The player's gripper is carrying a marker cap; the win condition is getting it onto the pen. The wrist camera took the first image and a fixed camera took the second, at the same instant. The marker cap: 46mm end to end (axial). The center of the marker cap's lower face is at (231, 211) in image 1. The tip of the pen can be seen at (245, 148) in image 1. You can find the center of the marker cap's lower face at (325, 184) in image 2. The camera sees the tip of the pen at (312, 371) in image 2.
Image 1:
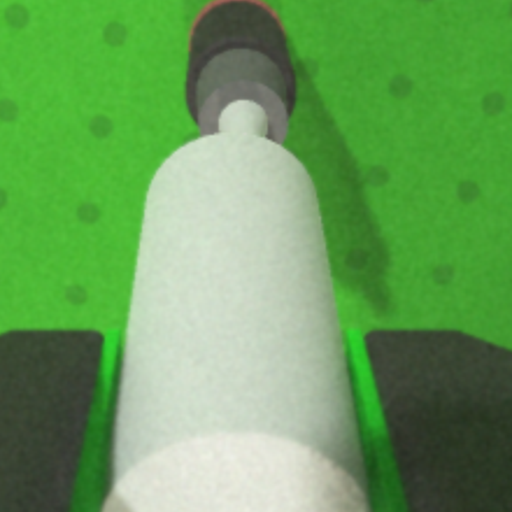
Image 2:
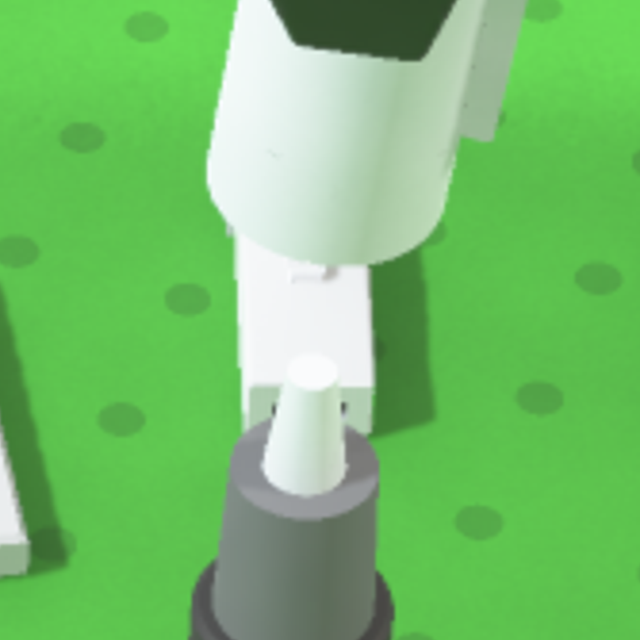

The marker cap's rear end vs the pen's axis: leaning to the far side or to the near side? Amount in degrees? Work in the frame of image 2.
1° to the near side
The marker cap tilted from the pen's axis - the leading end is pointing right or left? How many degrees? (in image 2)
5° left
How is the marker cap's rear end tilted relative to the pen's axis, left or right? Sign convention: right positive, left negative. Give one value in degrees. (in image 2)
5
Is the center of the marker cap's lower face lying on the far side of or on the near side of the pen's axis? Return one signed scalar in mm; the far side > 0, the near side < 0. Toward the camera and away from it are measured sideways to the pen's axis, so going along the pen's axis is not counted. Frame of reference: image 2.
-2
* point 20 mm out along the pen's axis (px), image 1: (249, 209)
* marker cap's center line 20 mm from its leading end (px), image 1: (233, 317)
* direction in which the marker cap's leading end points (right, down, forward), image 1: [0.00, -0.47, 0.88]
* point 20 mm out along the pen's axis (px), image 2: (329, 174)
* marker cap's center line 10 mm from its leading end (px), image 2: (346, 83)
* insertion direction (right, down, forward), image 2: [0.03, 0.64, 0.76]
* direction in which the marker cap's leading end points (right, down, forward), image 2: [-0.06, 0.62, 0.78]
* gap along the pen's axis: 21 mm
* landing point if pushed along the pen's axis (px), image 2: (308, 388)
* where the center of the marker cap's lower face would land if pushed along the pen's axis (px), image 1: (229, 148)
